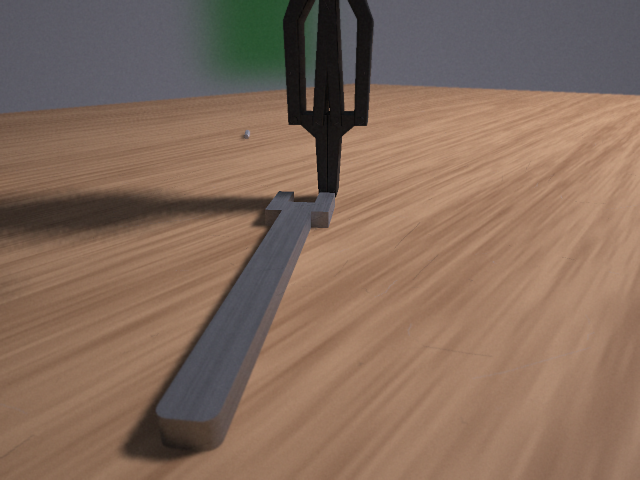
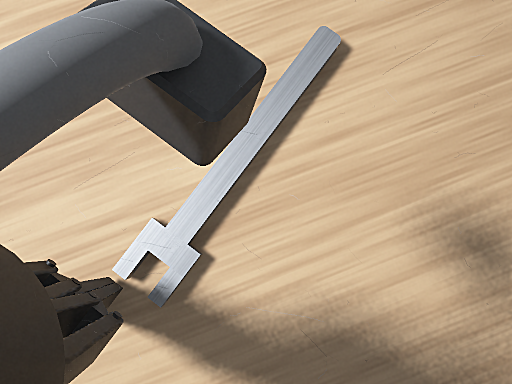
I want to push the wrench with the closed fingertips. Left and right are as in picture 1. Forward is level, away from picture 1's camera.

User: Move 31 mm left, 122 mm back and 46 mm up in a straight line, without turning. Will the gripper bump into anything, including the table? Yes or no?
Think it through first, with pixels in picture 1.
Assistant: Path of the gripper's tip: [329, 192] to [254, 166]
Height above the table: 5 mm to 51 mm
After 6 mm, a finger hits the wrench at [333, 192].
Answer: Yes
